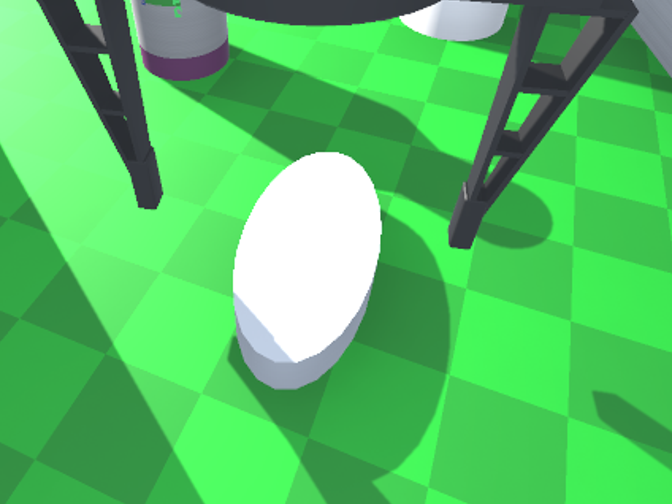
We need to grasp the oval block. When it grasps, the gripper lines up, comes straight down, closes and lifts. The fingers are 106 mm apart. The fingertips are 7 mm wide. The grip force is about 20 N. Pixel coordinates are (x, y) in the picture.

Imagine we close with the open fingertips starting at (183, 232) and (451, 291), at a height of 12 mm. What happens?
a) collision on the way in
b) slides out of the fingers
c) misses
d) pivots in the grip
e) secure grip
e
